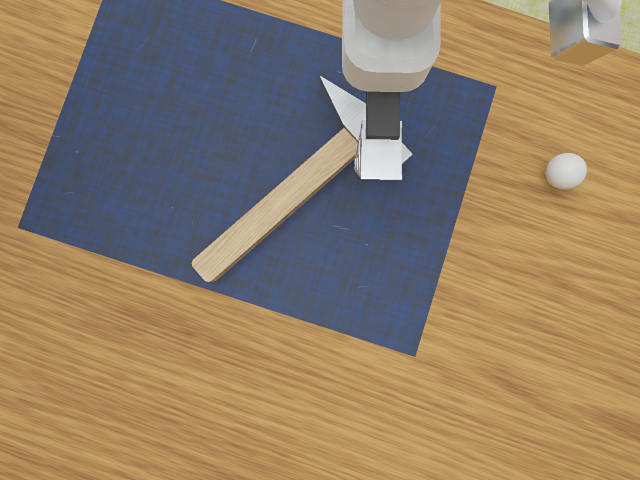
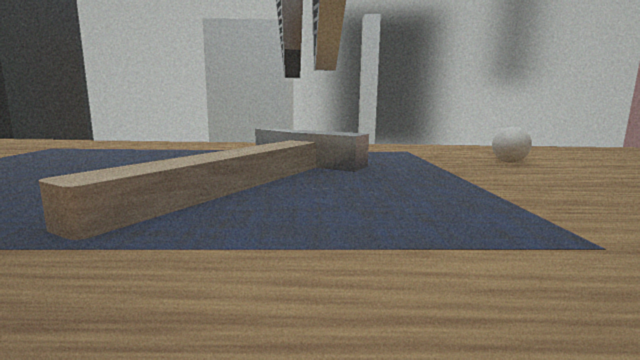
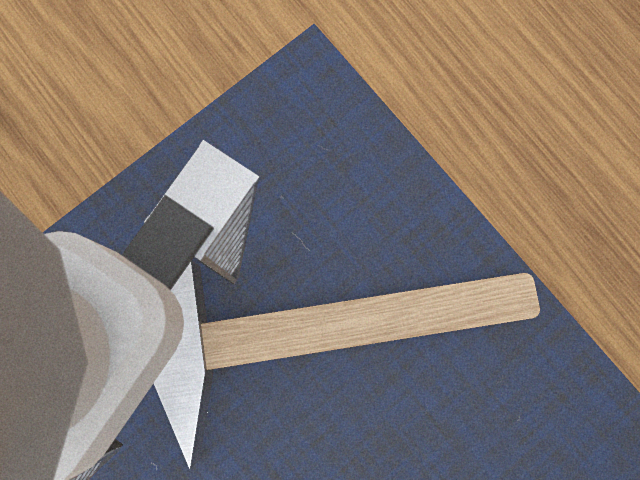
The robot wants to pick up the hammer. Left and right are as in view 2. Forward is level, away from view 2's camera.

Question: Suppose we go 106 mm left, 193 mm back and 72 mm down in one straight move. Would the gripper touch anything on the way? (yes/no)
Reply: no
